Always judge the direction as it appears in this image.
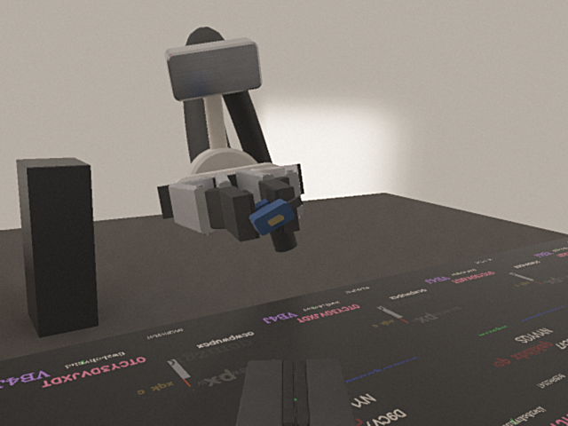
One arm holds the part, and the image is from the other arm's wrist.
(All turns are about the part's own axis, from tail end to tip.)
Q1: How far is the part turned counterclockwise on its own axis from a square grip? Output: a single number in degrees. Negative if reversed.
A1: 20
